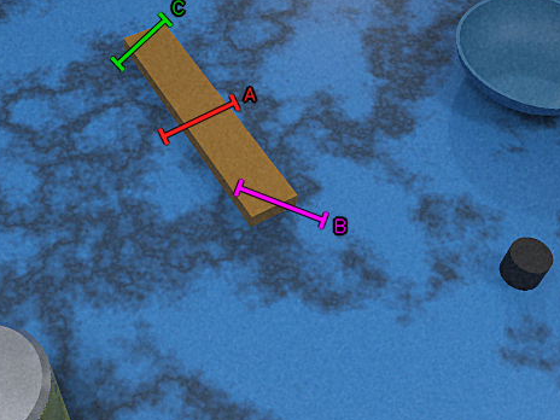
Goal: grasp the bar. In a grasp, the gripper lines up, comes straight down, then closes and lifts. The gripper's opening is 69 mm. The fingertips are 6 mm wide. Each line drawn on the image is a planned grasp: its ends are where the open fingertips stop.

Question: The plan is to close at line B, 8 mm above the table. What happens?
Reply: A finger hits the bar on the way in.
